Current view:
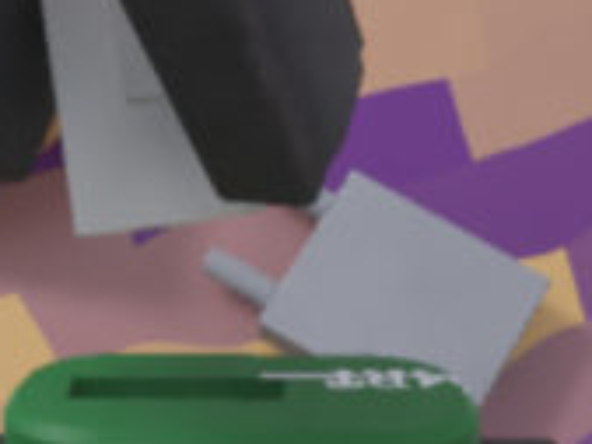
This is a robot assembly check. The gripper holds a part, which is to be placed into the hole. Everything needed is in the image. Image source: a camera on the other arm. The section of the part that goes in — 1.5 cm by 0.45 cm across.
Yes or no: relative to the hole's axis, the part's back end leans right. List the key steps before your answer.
Leading end at [171, 224]
10 mm back along its center line: [154, 100]
If it were straight, that would be at [170, 100]
The difference has a component of 16.9 px left
At about 12.6 px/mm, that's 16.9 / 12.6 = 1.3 mm
Its back end leans asin(1.3 / 10) = 7° that way, so its leading end points right
Answer: No
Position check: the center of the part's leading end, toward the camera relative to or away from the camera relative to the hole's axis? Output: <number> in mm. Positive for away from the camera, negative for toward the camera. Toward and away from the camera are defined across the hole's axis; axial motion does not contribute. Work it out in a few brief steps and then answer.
Leading end at [171, 224], hole at [177, 388]
Gap along the axis ≈ 8.8 mm
Pushed straight in, it lands at [171, 328]
Its miss has a component of 58.8 px away from the camera
Scale that way ≈ 3.73 px/mm
Offset = 58.8 / 3.73 = 15.8 mm
Answer: 15.8
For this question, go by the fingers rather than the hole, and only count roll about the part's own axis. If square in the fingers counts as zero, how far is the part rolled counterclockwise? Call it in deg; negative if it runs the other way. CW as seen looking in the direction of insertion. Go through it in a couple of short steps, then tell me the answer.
Across its leading end, its midline runs from [79, 236] to [263, 211]
Square in the fingers, that would run from [89, 233] to [257, 214]
So it's rolled about 23° counterclockwise
Answer: 23
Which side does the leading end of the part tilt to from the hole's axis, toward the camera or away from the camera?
Toward
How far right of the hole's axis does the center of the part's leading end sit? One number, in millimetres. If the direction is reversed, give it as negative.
-0.4
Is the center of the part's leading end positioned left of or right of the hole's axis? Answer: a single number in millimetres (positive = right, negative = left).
-0.4
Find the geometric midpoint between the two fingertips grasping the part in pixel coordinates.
[149, 110]
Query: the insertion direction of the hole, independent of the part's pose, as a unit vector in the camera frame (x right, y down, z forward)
[-0.01, 0.97, 0.24]
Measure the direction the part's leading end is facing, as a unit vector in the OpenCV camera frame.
[0.13, 0.99, 0.09]
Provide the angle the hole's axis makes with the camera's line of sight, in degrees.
72 deg
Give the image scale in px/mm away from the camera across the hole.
4.3
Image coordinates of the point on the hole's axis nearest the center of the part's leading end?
[177, 269]
